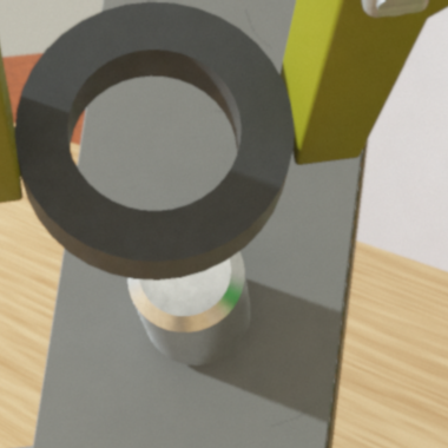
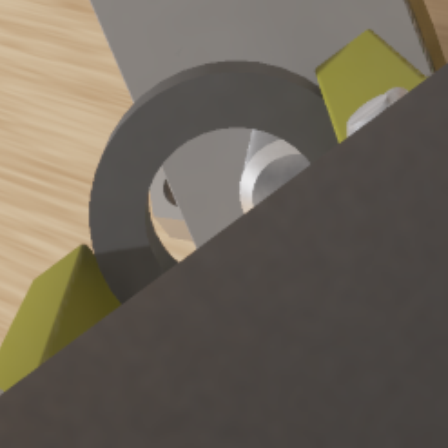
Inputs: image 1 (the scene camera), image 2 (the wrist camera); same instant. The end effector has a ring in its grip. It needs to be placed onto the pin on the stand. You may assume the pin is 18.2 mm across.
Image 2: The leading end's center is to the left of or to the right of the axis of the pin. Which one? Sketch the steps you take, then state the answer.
Leading end at [236, 199], pin at [298, 198]
Gap along the axis ≈ 21.4 mm
Pushed straight on, it lands at [248, 145]
Its miss has a component of 58.0 px left
Scale that way ≈ 6.67 px/mm
Offset = 58.0 / 6.67 = 8.7 mm
=> Left
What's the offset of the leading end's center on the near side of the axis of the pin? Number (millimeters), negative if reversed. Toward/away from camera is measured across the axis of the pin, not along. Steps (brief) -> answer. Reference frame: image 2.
Image 2: leading end at [236, 199], pin at [298, 198]
Image 1: leading end at [153, 153], pin at [184, 271]
Let g be the gap along the axis, d the offset away from image 2's camera, and s the offset to the right in image 2
s ≈ -8.7 mm
In image 2 it looks 1.0 mm out along the axis: 0.37 g + 0.93 d + 0.05 s = 1.0
In image 1 it looks 17.1 mm out along the axis: 0.3 g - 0.57 d - 0.77 s = 17.1
Solving: g = 21.4 mm, d = -7.0 mm
=> 7.0
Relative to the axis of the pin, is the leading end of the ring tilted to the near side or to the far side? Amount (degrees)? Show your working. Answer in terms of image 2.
Leading end at [236, 199]
10 mm back along its center line: [236, 222]
If it were straight, that would be at [229, 228]
The difference has a component of 7.5 px to the near side
At about 7.36 px/mm, that's 7.5 / 7.36 = 1.0 mm
Its rear end leans asin(1.0 / 10) = 6° that way, so its leading end points to the far side
=> 6° to the far side
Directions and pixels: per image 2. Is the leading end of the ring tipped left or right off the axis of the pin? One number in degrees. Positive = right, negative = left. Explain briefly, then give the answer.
Leading end at [236, 199]
10 mm back along its center line: [236, 222]
If it were straight, that would be at [229, 228]
The difference has a component of 5.9 px right
At about 7.93 px/mm, that's 5.9 / 7.93 = 0.7 mm
Its rear end leans asin(0.7 / 10) = 4° that way, so its leading end points left
=> -4
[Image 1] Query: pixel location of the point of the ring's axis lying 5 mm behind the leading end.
[154, 138]
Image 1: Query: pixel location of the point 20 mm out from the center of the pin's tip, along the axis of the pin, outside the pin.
[172, 229]
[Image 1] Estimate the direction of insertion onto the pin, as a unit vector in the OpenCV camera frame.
[0.13, 0.19, 0.97]
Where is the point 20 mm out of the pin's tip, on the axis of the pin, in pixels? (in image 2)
[293, 253]
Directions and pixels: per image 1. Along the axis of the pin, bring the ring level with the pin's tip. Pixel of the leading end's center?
[168, 204]
